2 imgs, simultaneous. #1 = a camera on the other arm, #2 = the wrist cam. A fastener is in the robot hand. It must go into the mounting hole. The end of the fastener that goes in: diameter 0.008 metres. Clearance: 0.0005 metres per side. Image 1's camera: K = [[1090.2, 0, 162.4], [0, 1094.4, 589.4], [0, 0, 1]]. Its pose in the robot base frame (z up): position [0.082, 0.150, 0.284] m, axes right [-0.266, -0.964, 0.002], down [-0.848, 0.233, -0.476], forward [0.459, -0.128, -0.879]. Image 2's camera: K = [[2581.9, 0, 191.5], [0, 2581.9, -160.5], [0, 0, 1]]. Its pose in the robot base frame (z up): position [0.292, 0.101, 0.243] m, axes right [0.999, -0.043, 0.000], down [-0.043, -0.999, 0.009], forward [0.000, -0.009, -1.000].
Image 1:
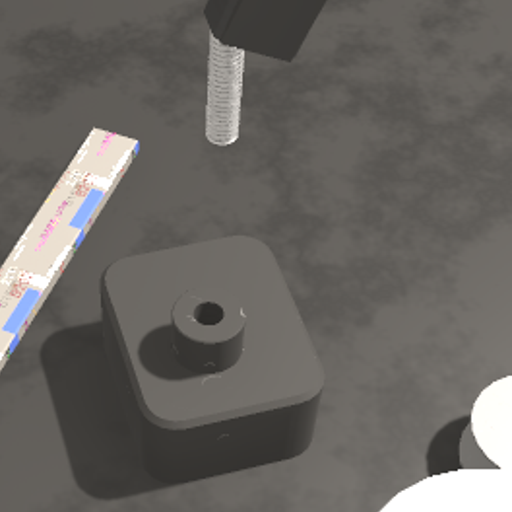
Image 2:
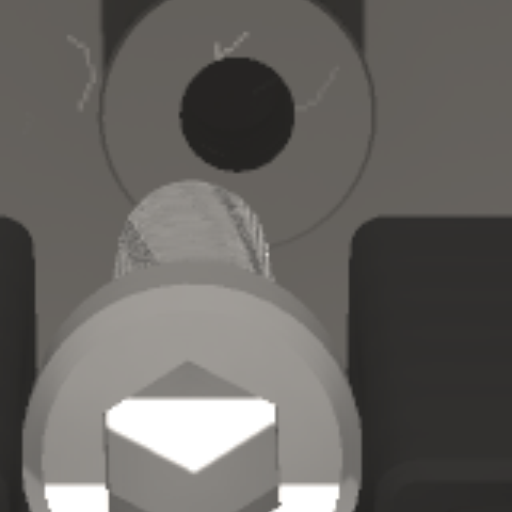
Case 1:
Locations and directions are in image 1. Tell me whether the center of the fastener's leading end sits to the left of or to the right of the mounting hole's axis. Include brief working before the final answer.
Tip at [221, 134], mounting hole at [208, 313]
Gap along the axis ≈ 65.1 mm
Pushed straight in, it lands at [210, 322]
Its miss has a component of 2.8 px right
Scale that way ≈ 3.41 px/mm
Offset = 2.8 / 3.41 = 0.8 mm
So: Right

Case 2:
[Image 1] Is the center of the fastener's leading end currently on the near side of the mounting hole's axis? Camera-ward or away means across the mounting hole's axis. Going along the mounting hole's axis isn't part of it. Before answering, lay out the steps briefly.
Tip at [221, 134], mounting hole at [208, 313]
Gap along the axis ≈ 65.1 mm
Pushed straight in, it lands at [210, 322]
Its miss has a component of 9.0 px to the near side
Scale that way ≈ 2.61 px/mm
Offset = 9.0 / 2.61 = 3.4 mm
So: Yes
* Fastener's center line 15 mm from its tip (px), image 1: [225, 79]
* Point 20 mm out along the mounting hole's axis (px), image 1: [211, 263]
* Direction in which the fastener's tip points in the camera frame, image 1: [0.00, 0.48, 0.88]
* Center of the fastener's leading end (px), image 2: [192, 252]
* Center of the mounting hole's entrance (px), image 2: [237, 114]
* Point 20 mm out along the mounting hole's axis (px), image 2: [242, 147]
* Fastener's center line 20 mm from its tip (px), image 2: [192, 326]
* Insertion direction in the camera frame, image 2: [0.00, -0.01, 1.00]
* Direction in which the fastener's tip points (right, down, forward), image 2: [0.00, -0.01, 1.00]
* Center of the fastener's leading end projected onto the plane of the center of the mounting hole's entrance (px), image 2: [192, 111]
